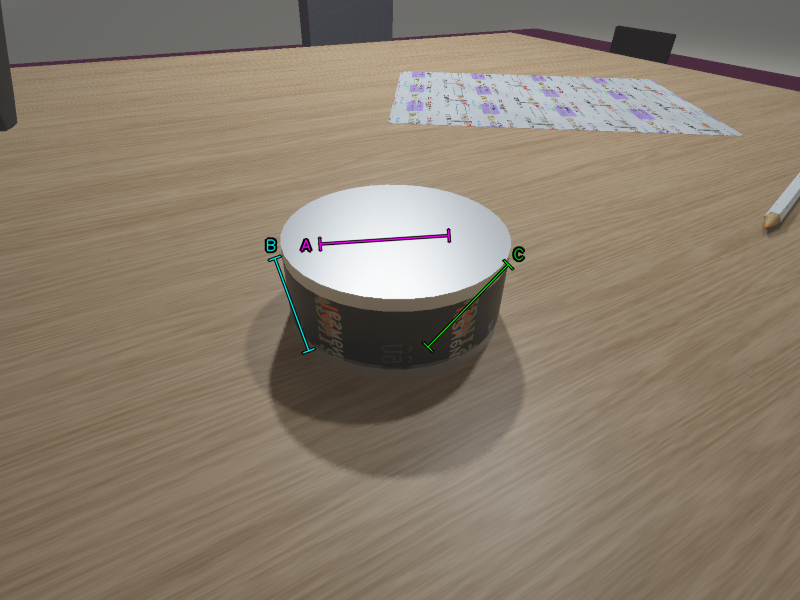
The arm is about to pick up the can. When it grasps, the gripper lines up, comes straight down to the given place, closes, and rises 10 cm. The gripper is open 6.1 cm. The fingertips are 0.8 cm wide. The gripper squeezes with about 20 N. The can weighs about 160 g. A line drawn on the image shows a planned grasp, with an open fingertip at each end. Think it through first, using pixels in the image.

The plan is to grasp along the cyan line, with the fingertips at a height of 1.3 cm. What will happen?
Open fingertips: (274, 258) and (308, 350)
Way in: clear.
The fingers overlap it by 2.2 cm from their tips.
They only catch its edge, so the first finger pushes it aside.
Answer: A finger catches its edge, and pushes it aside.
